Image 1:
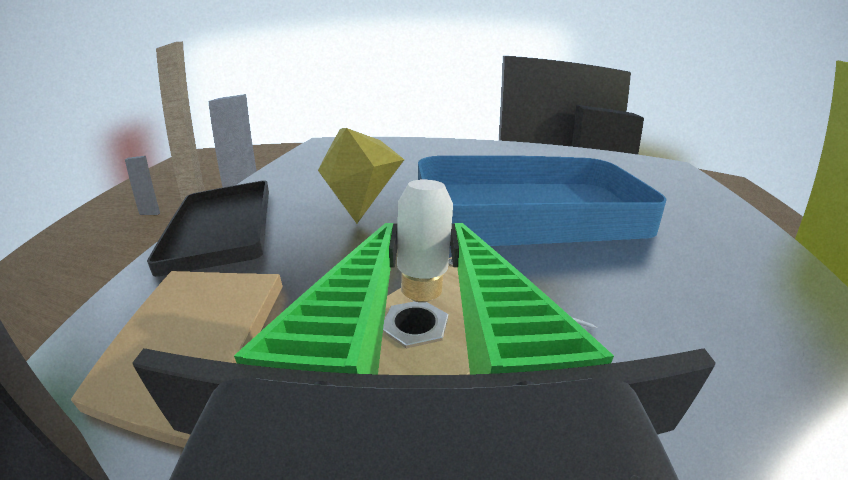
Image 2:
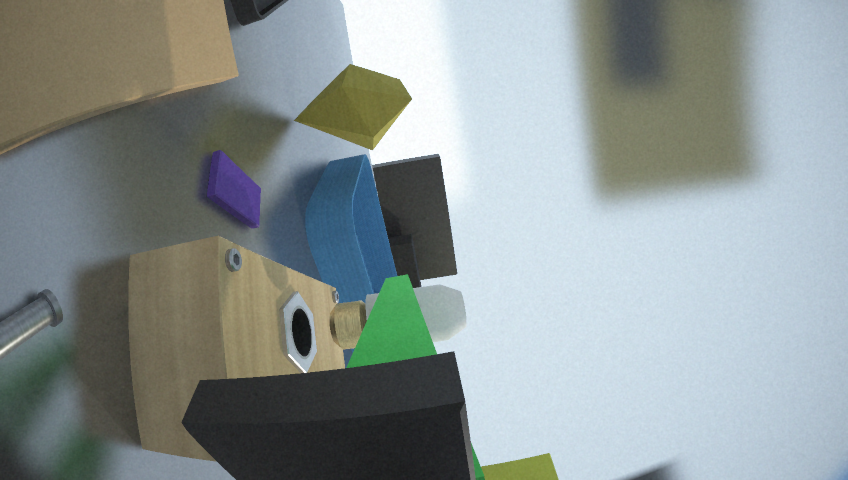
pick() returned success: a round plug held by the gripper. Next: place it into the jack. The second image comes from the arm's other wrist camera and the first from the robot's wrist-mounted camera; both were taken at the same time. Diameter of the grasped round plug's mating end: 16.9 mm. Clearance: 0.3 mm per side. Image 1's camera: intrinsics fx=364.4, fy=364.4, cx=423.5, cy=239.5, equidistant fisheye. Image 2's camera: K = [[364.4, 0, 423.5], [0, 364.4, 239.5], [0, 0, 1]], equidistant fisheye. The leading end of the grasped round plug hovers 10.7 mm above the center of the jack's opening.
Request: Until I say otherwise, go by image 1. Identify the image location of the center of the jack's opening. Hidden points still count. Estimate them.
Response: (415, 320)

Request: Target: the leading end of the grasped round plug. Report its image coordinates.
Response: (421, 294)

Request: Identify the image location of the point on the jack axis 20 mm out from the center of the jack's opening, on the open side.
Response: (414, 282)

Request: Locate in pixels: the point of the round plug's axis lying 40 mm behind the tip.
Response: (425, 203)

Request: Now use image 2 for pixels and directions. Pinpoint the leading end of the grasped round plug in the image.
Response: (333, 327)

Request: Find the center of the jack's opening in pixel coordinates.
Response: (302, 332)

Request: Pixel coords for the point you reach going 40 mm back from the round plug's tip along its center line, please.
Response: (443, 312)

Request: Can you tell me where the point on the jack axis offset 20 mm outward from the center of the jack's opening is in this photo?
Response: (355, 326)

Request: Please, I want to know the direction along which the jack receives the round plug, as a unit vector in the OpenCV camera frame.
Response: [-0.99, 0.16, 0.04]

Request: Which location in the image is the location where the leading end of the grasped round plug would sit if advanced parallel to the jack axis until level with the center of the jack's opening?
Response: (307, 330)

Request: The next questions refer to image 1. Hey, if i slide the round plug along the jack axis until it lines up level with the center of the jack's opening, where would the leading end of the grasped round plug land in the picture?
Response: (421, 314)

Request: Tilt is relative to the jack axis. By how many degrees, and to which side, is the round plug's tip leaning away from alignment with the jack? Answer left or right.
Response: 2.5 degrees, left

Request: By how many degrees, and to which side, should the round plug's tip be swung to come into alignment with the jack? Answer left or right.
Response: 2.5 degrees, right

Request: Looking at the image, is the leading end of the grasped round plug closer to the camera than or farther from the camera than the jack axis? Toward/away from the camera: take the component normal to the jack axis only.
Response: Farther

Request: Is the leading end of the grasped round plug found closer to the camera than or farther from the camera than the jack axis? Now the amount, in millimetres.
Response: Farther, 4 mm

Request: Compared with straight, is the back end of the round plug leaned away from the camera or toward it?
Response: Away from the camera

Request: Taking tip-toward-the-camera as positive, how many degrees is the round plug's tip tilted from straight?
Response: 3.2 degrees

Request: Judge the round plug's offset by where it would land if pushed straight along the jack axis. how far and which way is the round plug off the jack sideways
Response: 3 mm right

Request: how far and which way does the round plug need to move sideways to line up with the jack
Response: 3 mm left

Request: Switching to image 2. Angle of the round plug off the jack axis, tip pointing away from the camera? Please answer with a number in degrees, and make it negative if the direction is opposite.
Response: -4.1

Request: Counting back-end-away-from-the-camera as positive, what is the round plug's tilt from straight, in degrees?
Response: 4.1 degrees

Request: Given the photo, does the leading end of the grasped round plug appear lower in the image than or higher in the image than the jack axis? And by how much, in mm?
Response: Higher, 1 mm

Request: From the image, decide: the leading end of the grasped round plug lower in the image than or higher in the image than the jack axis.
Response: Higher

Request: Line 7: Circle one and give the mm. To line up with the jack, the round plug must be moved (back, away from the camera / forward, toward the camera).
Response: Forward, toward the camera, 5 mm
